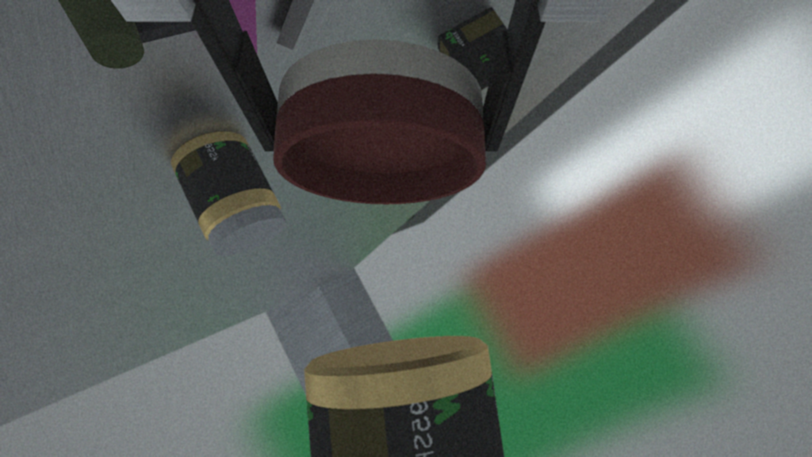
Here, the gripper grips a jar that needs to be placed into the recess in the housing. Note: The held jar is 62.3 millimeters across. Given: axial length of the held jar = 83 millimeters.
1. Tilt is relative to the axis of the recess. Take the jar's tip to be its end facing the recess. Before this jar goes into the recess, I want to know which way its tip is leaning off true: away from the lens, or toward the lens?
Toward the lens
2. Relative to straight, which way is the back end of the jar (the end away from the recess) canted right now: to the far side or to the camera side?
Far side
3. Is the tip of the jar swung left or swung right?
It's swung left.
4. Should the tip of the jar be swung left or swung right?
It should be swung right.
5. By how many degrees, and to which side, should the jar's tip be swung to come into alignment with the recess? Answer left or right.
7 degrees, right
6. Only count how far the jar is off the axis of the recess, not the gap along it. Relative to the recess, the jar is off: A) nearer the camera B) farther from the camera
B
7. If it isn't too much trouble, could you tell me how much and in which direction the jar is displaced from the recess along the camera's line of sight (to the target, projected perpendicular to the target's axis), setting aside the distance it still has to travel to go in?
6.4 mm away from the camera
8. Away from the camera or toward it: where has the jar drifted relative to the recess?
Away from it
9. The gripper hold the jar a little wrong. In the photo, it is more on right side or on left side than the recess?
Right side
